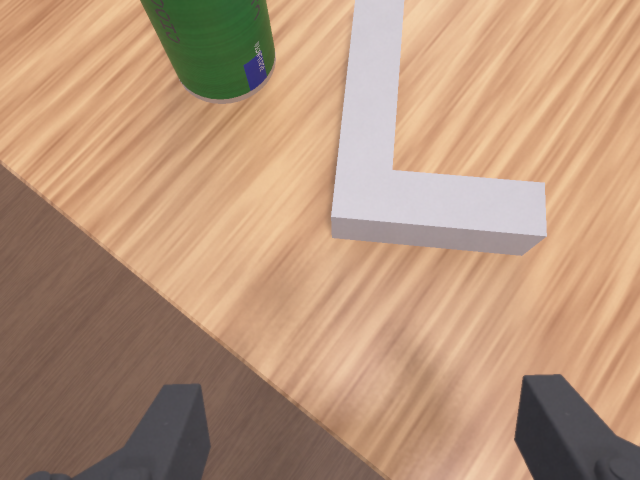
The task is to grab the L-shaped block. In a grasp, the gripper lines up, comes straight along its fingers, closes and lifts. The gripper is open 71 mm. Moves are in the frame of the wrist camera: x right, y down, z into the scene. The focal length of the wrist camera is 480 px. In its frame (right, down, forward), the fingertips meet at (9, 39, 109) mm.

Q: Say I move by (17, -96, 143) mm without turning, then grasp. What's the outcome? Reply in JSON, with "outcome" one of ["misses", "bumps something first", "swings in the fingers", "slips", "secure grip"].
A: {"outcome": "slips"}
